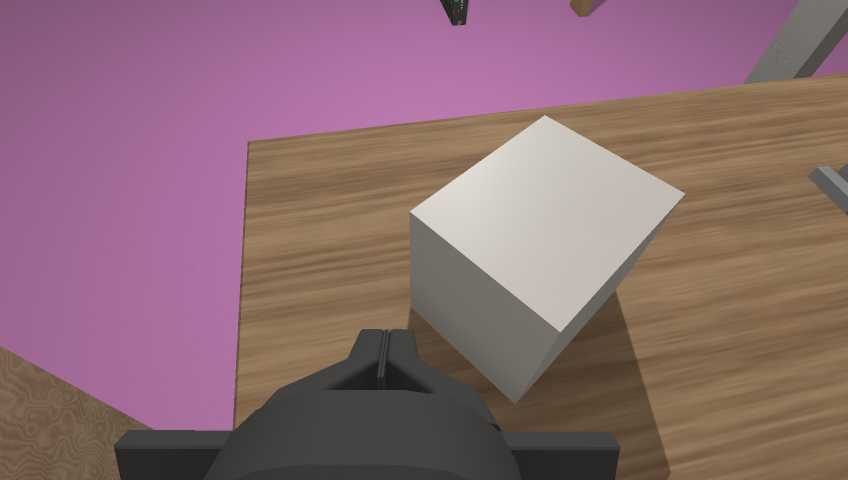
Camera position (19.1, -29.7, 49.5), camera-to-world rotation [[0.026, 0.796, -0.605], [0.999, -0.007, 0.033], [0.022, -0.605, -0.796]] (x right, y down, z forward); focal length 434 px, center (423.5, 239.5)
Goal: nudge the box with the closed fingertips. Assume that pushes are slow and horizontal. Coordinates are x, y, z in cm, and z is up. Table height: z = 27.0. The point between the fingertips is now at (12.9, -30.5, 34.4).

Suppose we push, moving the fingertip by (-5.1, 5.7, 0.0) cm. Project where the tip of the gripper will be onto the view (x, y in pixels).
(518, 241)

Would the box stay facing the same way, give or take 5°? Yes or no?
Yes

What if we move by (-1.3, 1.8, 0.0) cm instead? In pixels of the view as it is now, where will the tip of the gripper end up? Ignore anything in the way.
(435, 322)

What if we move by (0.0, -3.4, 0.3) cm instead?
(290, 353)

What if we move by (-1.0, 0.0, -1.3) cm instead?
(389, 343)

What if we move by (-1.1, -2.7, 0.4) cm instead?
(313, 323)

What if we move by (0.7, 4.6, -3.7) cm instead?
(498, 403)

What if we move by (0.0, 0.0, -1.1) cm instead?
(388, 366)

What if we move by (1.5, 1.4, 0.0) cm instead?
(427, 395)
